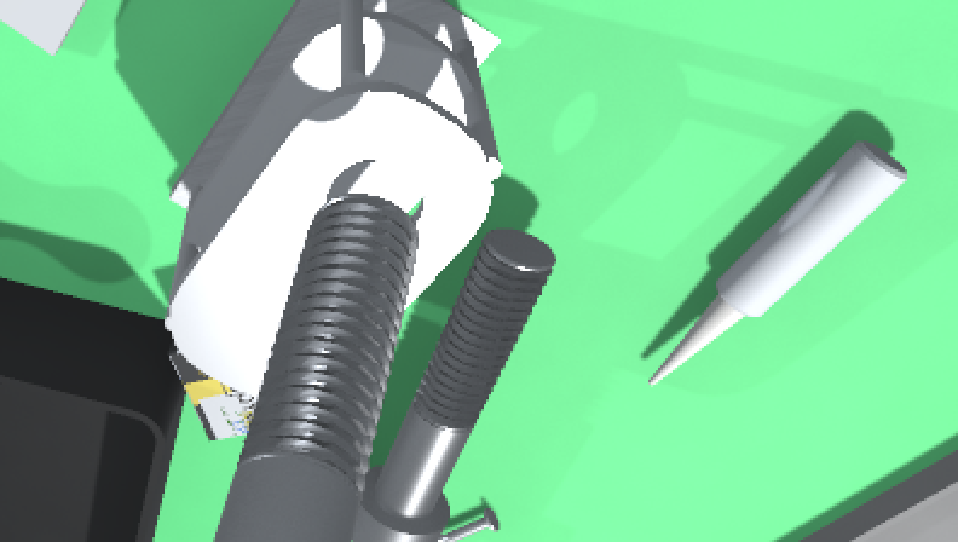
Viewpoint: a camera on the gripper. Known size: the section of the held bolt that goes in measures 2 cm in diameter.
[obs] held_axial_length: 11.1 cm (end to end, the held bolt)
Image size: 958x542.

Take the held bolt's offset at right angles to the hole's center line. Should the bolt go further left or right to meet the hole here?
right

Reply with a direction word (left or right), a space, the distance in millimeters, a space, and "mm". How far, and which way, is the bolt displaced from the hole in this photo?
left 2.2 mm

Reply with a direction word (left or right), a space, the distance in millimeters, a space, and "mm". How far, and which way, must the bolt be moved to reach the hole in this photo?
right 2.2 mm

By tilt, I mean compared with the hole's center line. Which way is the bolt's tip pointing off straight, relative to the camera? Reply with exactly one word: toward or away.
toward

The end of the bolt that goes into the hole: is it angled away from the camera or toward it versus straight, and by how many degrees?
Toward the camera, 11.4°

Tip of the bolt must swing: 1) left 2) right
1

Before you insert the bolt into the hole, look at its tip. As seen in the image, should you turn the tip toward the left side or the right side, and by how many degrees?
The left side, 11.9 degrees

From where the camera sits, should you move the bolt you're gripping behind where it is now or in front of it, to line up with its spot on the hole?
Behind

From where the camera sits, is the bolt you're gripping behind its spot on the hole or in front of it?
In front
